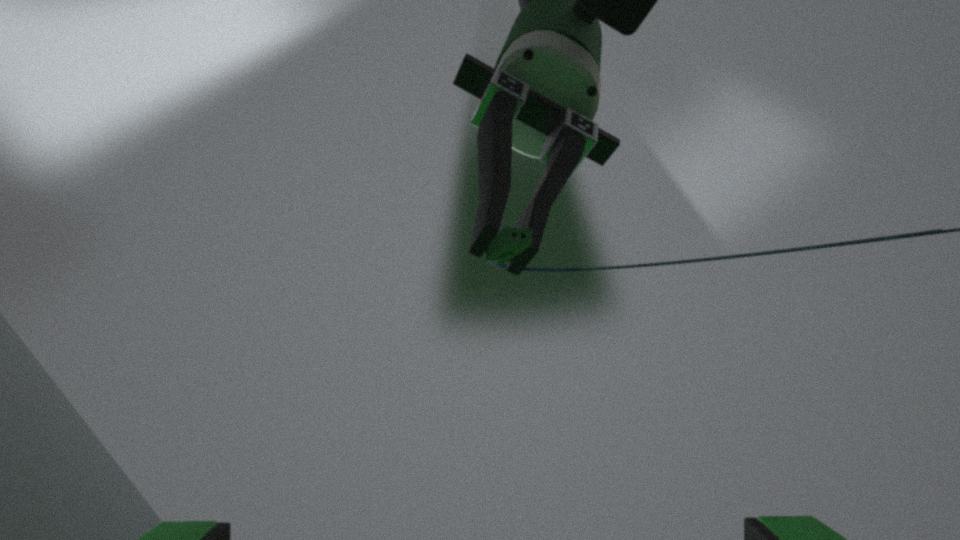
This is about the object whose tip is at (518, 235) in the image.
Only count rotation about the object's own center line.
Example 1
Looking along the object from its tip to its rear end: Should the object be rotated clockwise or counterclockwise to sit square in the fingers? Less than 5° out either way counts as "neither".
clockwise
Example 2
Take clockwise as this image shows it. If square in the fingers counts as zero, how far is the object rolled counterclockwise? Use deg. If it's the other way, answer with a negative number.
+23
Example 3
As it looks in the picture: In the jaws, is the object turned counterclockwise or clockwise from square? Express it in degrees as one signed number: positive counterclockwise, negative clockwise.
+23
